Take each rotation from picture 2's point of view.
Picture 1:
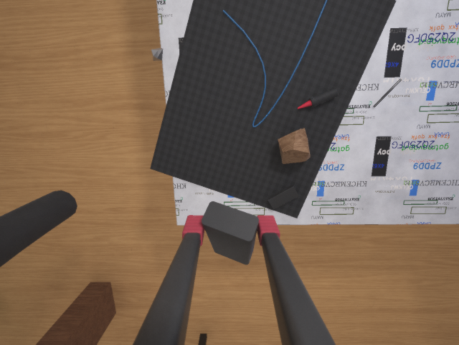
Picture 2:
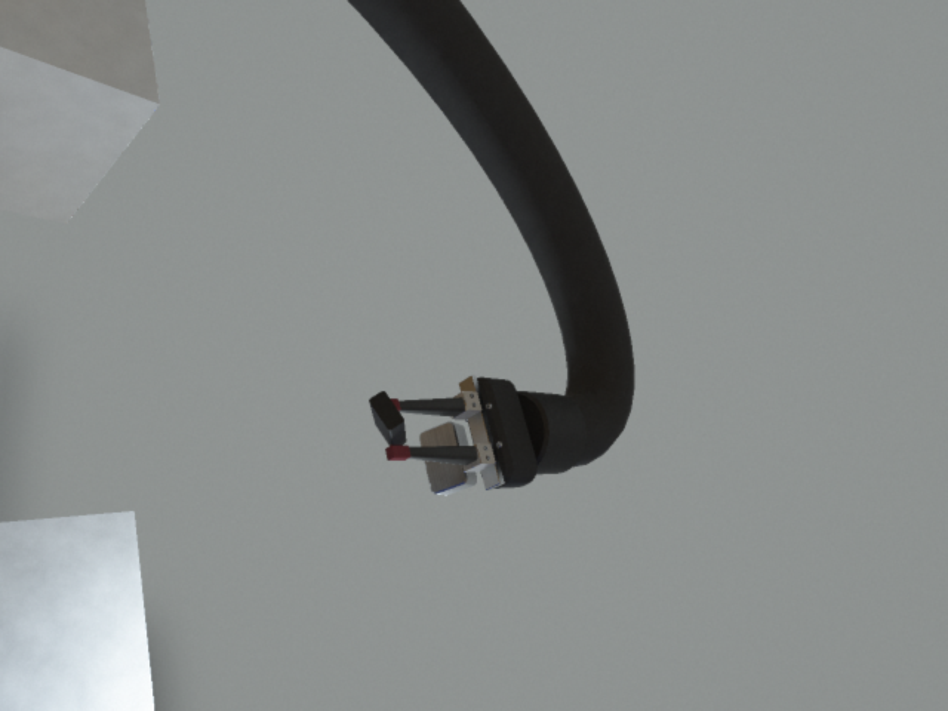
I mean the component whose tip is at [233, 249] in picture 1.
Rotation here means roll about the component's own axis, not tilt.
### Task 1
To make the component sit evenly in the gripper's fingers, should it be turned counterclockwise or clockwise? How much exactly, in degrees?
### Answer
Clockwise, 22°
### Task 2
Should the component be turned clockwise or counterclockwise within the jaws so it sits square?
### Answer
Clockwise
